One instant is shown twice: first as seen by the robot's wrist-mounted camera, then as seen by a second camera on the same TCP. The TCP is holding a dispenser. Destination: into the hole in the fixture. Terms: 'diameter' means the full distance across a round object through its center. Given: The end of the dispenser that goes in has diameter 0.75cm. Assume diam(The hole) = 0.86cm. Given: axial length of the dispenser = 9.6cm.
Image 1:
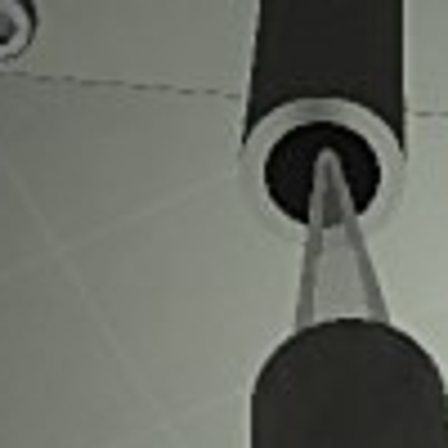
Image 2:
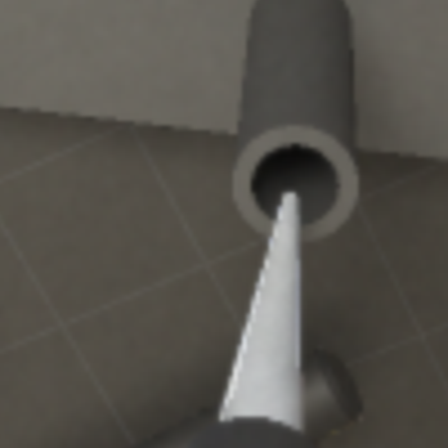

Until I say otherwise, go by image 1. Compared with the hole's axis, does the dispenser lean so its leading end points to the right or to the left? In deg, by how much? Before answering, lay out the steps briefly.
Leading end at (327, 159)
30 mm back along its center line: (340, 309)
If it were straight, that would be at (318, 346)
The difference has a component of 20.5 px to the right
At about 15.94 px/mm, that's 20.5 / 15.94 = 1.3 mm
Its rear end leans asin(1.3 / 30) = 2° that way, so its leading end points to the left
So: left, 2°

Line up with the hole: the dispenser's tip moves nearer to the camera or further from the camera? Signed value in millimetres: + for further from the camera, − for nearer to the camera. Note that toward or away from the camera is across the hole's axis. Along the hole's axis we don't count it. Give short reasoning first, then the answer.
Image 1: leading end at (327, 159), hole at (322, 174)
Image 2: leading end at (291, 199), hole at (295, 185)
Let g be the gap along the axis, d the offset away from image 1's camera, and s the offset to the right in image 1
s ≈ 0.3 mm
In image 1 it looks -1.1 mm out along the axis: 0.4 g + 0.92 d = -1.1
In image 2 it looks 1.3 mm out along the axis: 0.39 g - 0.92 d - 0.04 s = 1.3
Solving: g = 0.3 mm, d = -1.3 mm
So: 1.3

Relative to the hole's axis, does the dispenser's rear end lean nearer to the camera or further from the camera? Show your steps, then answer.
If it were straight, the dispenser would be seen about 23° from end-on
It's seen about 18° from end-on
Its rear end leans 23 - 18 = 5° nearer to the camera, so its leading end points further from the camera
So: nearer

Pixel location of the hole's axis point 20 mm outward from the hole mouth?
(316, 293)

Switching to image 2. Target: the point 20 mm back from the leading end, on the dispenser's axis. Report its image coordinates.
(276, 305)

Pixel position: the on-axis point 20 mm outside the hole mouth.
(292, 274)

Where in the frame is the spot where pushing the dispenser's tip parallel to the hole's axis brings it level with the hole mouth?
(291, 198)

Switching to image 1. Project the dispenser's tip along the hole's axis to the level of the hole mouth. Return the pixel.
(327, 158)
